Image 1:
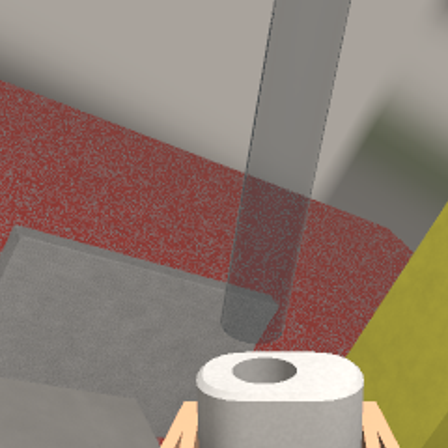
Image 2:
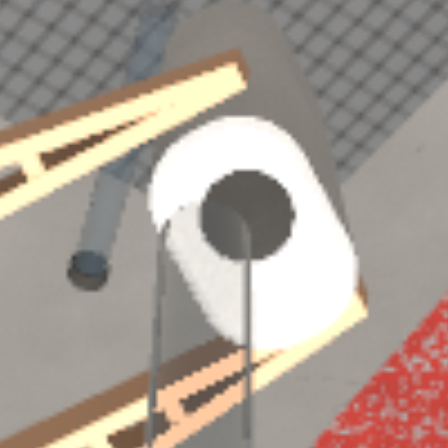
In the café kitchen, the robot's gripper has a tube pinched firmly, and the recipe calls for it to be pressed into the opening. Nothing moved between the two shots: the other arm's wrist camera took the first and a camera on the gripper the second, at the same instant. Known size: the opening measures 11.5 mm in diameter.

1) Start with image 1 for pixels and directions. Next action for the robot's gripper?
Swing the tube's rear end 10° to the left and 7° away from the viewer, pivoting on its leading end. Move the tube 2.3 mm to the right and 4.5 mm away from the viewer. Then slide it straight in.
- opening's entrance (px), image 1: (264, 370)
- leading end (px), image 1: (250, 329)
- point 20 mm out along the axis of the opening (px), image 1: (263, 261)
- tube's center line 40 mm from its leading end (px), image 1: (294, 94)
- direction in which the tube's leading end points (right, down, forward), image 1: [-0.18, 0.88, 0.44]
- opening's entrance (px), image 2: (247, 216)
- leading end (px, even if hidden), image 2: (205, 240)
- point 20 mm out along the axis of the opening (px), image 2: (250, 263)
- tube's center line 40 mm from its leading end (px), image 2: (200, 425)
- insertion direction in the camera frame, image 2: [0.01, -0.40, 0.92]
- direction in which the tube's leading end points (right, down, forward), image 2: [0.02, -0.58, 0.81]
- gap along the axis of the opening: 9.4 mm
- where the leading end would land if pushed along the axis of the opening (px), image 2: (205, 218)
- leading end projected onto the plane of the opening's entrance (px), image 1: (251, 380)
